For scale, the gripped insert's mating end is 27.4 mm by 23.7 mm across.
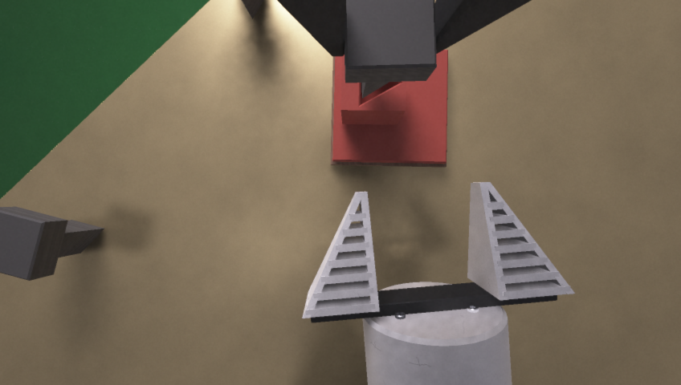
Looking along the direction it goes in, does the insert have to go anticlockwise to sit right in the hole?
No
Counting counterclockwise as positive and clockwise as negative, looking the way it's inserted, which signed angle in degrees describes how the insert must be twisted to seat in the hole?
-3°
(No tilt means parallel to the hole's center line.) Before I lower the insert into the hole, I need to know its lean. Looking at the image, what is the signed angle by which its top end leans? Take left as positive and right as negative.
-2°
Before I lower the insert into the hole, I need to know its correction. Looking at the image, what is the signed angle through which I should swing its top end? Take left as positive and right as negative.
2°
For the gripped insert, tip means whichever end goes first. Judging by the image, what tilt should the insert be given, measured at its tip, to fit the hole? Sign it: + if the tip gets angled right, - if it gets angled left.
2°
